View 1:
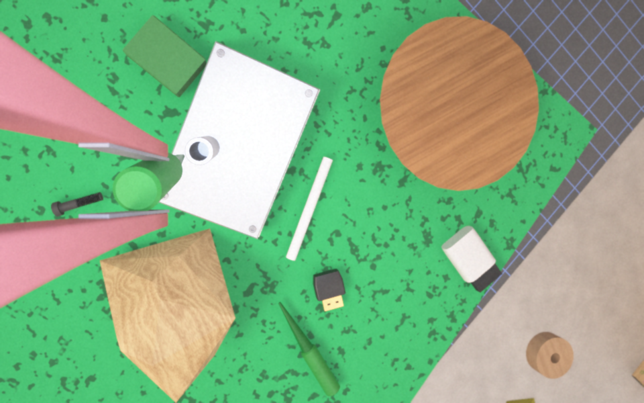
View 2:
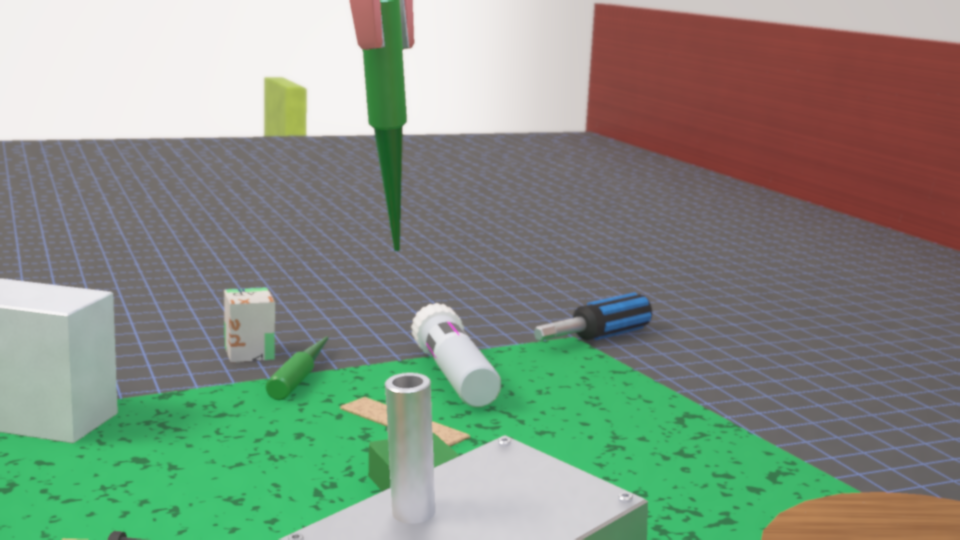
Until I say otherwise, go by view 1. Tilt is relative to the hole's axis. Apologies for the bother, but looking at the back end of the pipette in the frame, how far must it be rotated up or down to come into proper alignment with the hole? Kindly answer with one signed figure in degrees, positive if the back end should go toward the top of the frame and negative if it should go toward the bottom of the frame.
+3°
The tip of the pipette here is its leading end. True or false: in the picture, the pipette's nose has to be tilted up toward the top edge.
False
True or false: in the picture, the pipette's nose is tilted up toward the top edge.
True
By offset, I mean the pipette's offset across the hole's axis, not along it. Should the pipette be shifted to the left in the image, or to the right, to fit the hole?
It should be shifted to the right.
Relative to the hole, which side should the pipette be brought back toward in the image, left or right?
Right
